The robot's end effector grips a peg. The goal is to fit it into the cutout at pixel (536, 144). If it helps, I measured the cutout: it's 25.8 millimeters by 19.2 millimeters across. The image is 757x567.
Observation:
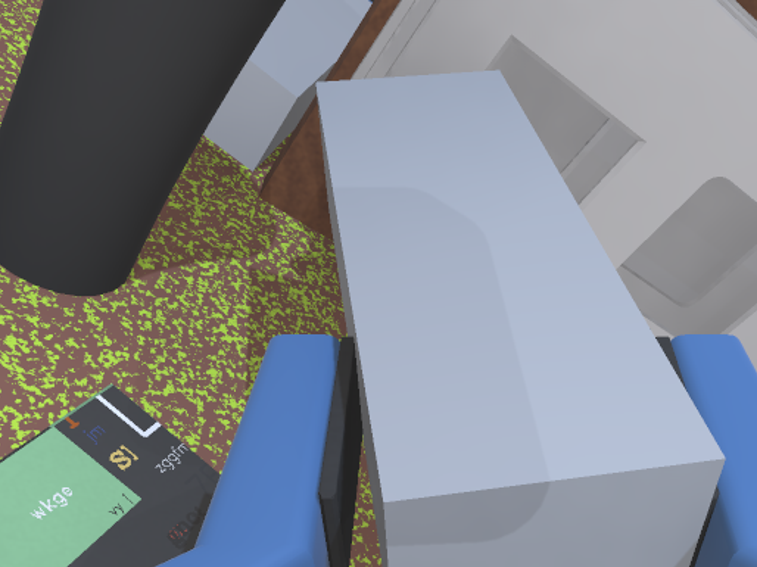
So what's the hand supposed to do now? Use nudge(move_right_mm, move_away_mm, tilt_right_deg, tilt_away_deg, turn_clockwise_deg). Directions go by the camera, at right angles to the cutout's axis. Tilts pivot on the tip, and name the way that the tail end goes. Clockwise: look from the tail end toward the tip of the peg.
nudge(19.0, 6.9, -9, 0, 36)
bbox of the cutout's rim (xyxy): [435, 43, 638, 230]
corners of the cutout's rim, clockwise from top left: [512, 43], [638, 143], [557, 230], [435, 145]
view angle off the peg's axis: 26°
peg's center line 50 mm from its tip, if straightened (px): [400, 364]
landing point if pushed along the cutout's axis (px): [411, 114]
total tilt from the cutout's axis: 9°
